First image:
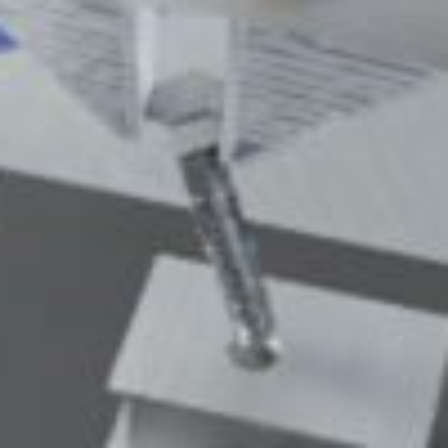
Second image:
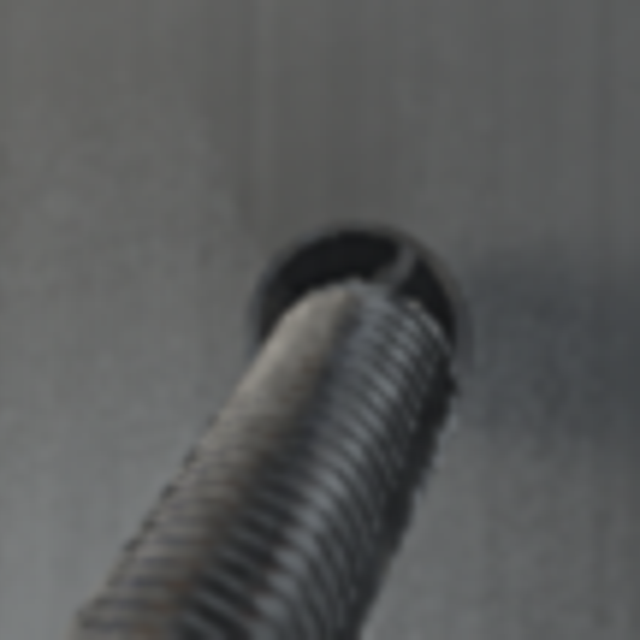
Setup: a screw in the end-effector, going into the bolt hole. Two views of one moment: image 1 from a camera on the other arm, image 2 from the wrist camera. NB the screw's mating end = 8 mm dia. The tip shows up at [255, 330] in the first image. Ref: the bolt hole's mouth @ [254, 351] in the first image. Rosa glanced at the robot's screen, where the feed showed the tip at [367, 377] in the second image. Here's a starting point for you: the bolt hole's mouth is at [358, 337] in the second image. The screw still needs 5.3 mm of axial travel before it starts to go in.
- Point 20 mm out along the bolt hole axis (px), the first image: [262, 273]
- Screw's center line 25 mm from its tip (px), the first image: [223, 227]
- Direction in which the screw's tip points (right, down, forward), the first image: [0.25, 0.65, 0.72]
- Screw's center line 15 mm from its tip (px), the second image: [282, 524]
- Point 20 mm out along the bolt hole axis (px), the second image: [411, 529]
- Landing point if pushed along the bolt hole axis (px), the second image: [355, 333]
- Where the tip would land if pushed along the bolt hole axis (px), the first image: [253, 351]

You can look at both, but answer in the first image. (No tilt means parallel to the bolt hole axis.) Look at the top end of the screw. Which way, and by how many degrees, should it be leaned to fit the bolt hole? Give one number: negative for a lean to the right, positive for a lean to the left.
-17°

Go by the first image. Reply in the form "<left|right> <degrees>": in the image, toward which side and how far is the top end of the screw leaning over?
left 17

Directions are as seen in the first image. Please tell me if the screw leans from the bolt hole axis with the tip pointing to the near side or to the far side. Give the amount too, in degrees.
1 deg to the near side

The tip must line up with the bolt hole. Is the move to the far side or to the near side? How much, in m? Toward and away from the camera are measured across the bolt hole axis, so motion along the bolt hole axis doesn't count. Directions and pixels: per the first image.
0.000 m
